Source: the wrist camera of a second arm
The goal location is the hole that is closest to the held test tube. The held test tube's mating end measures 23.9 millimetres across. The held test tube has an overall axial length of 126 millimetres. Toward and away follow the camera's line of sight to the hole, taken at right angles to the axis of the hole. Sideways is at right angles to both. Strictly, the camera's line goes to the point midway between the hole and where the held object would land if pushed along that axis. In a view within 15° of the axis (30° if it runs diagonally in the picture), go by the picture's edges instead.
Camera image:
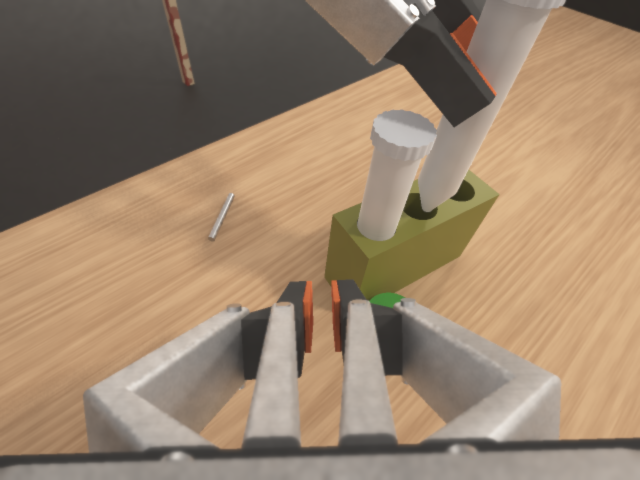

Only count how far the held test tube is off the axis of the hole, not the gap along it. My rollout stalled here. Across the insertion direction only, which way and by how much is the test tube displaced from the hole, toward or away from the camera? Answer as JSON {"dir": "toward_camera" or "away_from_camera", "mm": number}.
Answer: {"dir": "toward_camera", "mm": 1.9}

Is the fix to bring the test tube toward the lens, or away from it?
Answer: Away from the lens, 1.9 mm.

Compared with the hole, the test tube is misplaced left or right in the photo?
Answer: Right

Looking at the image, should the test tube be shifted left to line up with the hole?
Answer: Yes
